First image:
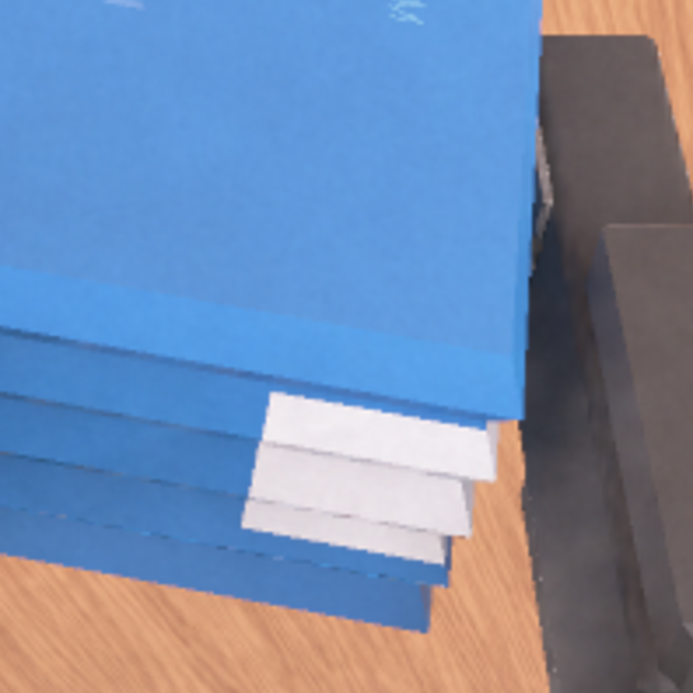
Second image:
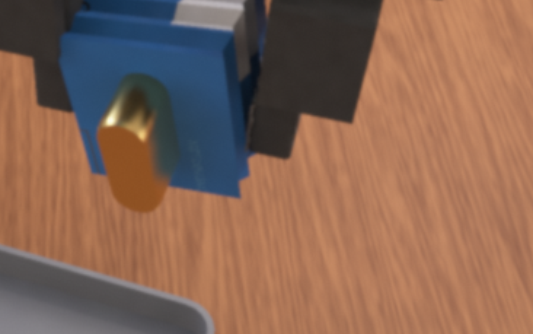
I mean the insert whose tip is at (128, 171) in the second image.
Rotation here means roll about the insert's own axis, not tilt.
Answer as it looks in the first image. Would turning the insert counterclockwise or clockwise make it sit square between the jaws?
counterclockwise
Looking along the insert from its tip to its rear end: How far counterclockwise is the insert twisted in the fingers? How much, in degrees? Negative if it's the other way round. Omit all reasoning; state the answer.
+10
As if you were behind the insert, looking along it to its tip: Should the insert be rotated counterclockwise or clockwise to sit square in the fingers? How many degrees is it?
10° counterclockwise
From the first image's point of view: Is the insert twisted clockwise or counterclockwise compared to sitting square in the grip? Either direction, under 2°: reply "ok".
clockwise
